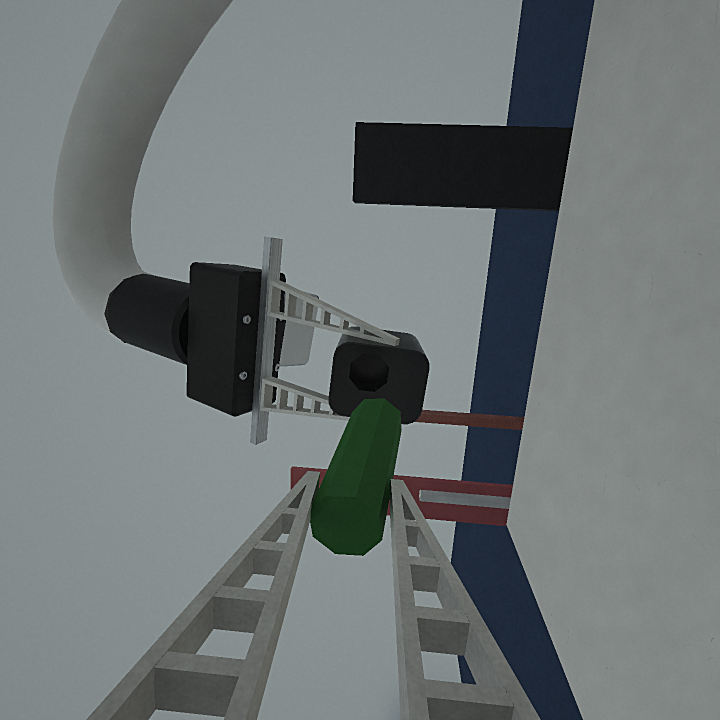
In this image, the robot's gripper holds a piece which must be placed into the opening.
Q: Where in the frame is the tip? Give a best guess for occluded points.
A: x=376, y=420

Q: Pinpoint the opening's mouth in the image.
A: x=369, y=372

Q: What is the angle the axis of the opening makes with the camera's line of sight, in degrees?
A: 16°

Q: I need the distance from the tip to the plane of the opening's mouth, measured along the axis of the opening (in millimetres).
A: 63.7 mm

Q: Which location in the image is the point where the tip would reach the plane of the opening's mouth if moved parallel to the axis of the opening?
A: x=376, y=371

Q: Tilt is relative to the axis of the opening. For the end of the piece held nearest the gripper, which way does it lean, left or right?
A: left

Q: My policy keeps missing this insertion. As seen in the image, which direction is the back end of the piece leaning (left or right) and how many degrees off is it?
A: Left, 8 degrees

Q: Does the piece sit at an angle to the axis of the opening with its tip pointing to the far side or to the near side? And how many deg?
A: near side, 6°

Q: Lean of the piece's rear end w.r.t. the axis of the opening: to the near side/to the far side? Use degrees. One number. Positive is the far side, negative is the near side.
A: +6

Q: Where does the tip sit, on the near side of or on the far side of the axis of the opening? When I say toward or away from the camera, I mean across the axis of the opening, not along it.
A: near side
